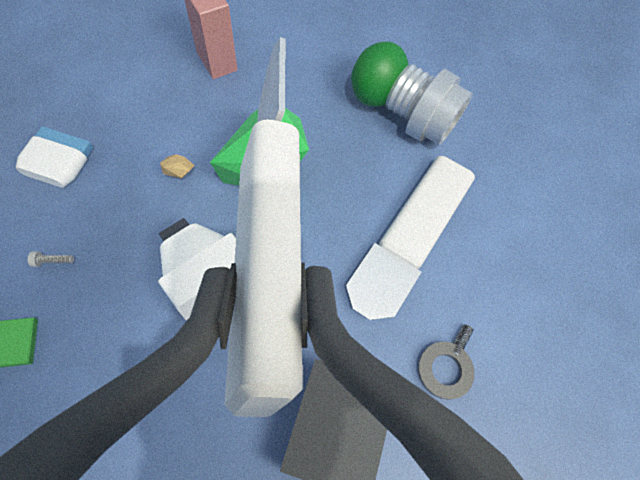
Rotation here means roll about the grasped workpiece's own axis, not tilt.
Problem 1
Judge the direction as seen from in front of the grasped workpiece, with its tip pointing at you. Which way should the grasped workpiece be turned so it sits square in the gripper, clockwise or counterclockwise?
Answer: Clockwise
